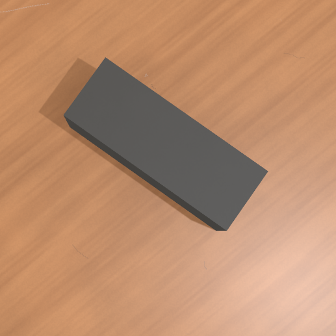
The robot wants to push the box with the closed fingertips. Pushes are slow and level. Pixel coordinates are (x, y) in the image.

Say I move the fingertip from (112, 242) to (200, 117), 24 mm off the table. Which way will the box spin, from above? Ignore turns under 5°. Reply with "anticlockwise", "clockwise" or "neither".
anticlockwise
